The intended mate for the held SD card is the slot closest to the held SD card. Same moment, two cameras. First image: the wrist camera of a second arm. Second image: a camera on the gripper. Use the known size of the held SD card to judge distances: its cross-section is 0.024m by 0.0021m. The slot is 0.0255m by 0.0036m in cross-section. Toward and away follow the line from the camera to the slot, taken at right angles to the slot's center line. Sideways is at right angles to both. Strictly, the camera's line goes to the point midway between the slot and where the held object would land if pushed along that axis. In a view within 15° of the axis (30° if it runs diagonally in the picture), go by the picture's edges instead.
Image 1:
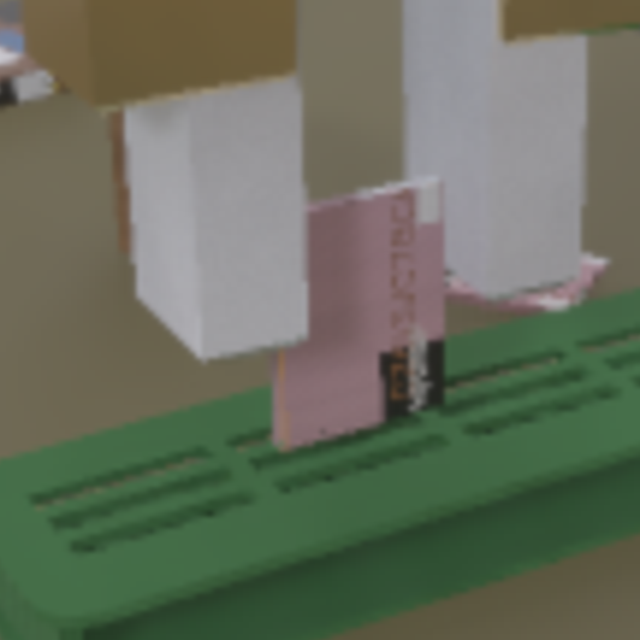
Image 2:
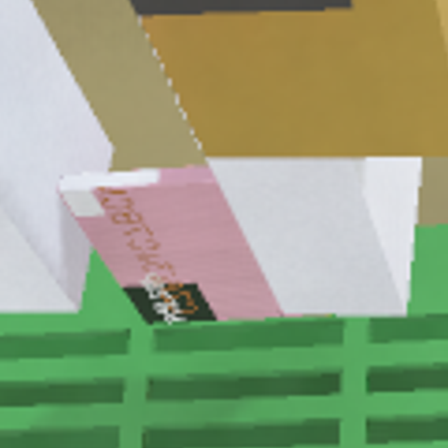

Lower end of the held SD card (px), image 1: (360, 425)
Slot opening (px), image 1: (363, 462)
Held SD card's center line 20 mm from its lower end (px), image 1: (357, 284)
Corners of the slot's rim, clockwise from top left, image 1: (270, 481), (438, 432), (453, 443), (283, 493)
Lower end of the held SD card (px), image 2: (239, 312)
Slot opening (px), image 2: (246, 336)
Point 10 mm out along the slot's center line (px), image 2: (225, 300)
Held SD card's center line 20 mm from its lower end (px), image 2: (193, 232)
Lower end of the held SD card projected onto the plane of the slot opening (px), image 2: (251, 333)
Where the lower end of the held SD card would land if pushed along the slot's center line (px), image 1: (360, 464)
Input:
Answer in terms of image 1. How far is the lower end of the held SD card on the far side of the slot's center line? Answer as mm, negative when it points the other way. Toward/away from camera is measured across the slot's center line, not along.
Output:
-0.6
